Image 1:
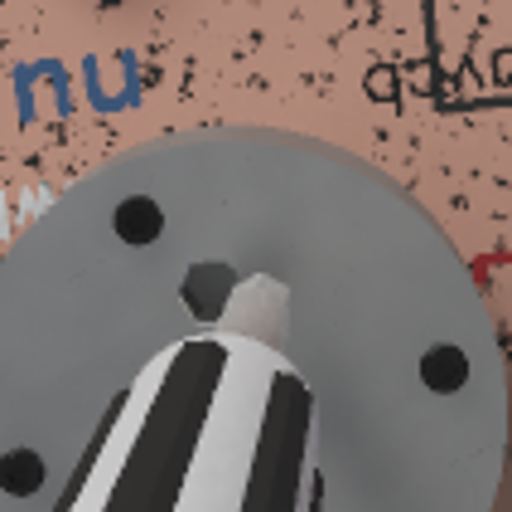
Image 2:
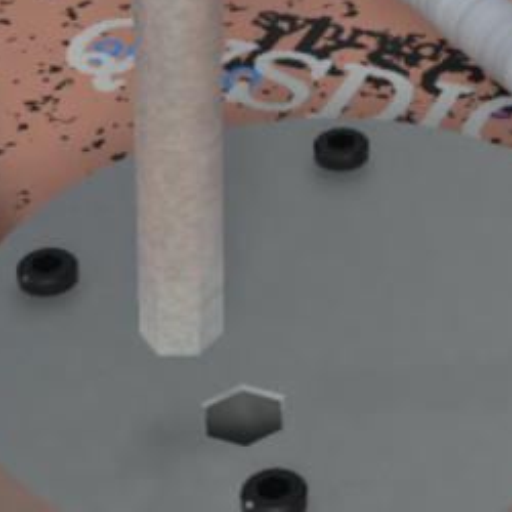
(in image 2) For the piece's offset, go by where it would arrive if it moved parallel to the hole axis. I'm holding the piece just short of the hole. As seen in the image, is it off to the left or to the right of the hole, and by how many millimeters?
To the left, 5.7 mm
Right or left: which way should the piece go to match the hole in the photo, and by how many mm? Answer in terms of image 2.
Right, 5.7 mm
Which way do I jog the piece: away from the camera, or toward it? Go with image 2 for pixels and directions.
toward
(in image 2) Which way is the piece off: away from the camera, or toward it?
away
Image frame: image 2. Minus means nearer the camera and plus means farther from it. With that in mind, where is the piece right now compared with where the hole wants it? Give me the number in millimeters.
+3.7 mm
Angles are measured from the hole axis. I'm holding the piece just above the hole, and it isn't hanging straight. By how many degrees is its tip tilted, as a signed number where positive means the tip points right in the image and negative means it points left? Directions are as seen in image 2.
-3°
